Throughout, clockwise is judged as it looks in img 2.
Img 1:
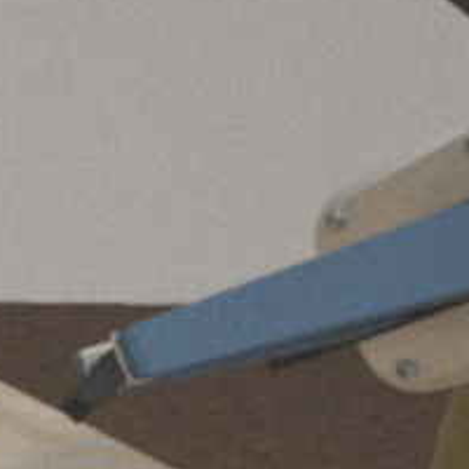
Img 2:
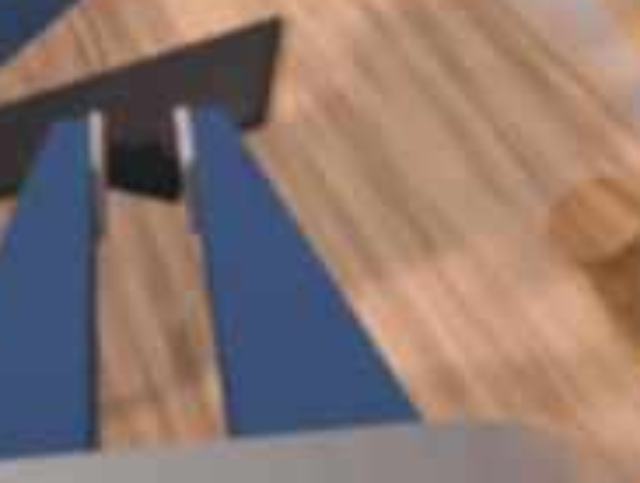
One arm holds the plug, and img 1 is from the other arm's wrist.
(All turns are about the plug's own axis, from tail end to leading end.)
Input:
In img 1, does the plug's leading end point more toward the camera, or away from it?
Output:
toward
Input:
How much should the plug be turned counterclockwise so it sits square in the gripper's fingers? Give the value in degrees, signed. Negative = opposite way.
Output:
18
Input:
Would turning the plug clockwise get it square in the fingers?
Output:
no
